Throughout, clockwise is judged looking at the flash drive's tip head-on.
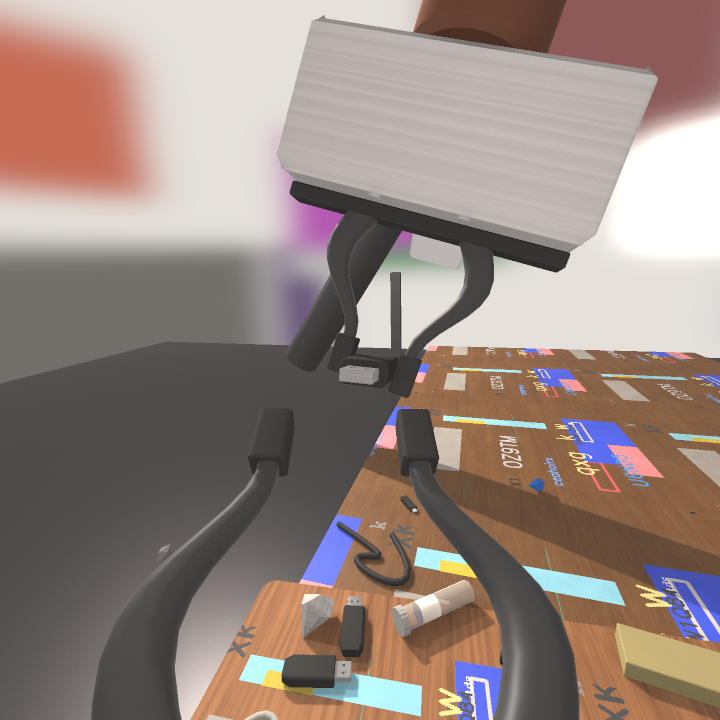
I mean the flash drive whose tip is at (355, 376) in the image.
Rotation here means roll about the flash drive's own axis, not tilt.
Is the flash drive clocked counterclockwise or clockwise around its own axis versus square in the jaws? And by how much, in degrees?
14° counterclockwise
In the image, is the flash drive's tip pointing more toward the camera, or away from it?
toward
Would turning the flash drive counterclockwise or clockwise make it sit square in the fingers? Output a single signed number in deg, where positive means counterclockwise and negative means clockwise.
-14
